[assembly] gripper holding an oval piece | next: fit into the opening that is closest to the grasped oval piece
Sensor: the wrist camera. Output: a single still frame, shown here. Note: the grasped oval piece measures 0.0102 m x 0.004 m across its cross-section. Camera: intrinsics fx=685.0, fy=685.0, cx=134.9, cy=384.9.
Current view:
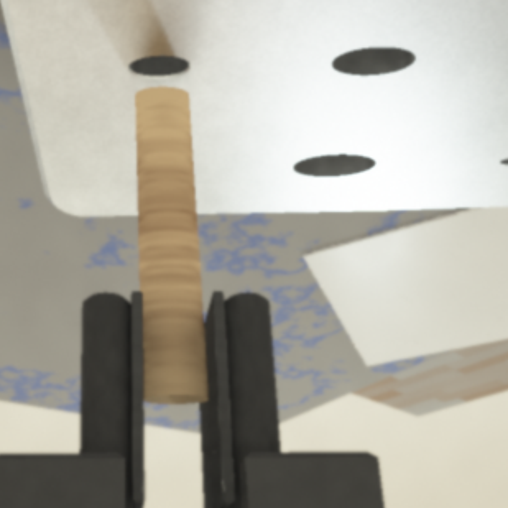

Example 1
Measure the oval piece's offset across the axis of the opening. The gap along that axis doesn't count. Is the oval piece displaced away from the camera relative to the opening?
Yes
